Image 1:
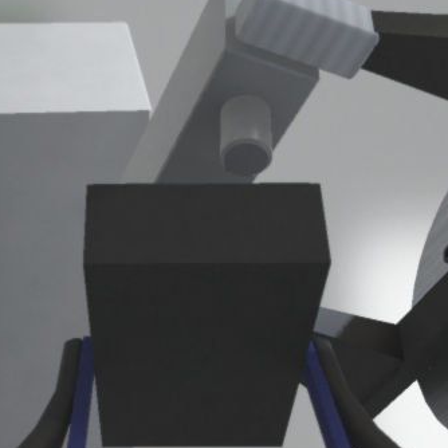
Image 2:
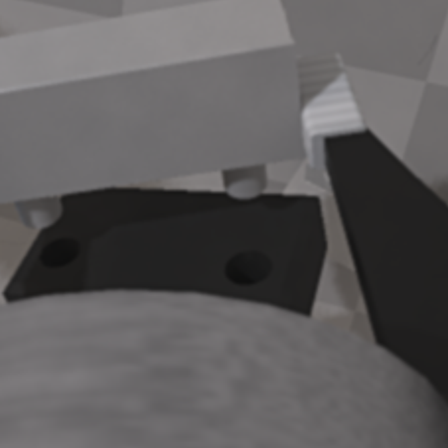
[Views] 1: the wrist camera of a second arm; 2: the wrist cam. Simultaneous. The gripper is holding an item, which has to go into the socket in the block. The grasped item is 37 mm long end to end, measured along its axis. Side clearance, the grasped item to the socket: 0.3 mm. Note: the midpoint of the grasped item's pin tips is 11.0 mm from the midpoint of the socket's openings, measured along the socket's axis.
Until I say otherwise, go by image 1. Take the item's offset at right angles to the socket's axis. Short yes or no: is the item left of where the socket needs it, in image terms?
Yes
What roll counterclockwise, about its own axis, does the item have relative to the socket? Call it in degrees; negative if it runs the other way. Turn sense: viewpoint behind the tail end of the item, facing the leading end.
20
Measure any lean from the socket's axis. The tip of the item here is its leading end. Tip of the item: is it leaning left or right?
Left.
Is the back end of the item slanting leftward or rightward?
It slants rightward.
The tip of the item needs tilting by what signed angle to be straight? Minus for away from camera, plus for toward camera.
-5°
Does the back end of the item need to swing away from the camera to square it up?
No
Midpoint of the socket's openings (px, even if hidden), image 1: [230, 289]
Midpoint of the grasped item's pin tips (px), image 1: [198, 237]
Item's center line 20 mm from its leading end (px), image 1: [200, 161]
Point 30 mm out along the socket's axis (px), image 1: [221, 161]
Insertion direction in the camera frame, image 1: [-0.01, 0.82, -0.57]
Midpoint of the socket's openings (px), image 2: [149, 259]
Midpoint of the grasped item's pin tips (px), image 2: [142, 200]
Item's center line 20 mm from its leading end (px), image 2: [122, 122]
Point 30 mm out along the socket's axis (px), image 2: [110, 139]
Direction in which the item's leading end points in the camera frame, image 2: [0.20, 0.77, 0.61]
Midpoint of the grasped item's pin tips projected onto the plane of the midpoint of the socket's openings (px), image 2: [155, 241]
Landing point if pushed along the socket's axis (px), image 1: [200, 288]
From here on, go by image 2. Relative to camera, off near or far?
Far
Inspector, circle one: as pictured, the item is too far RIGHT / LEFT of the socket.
Right
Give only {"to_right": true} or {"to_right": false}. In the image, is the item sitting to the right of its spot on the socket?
{"to_right": true}
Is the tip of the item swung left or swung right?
It's swung left.
